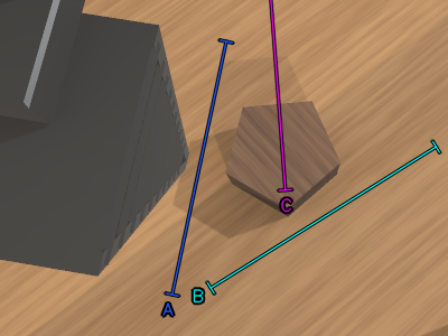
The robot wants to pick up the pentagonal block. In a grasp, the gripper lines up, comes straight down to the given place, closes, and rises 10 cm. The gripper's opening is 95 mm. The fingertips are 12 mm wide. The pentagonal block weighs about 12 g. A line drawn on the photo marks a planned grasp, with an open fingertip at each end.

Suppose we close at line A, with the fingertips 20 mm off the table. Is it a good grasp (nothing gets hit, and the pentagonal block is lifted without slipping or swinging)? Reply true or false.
false
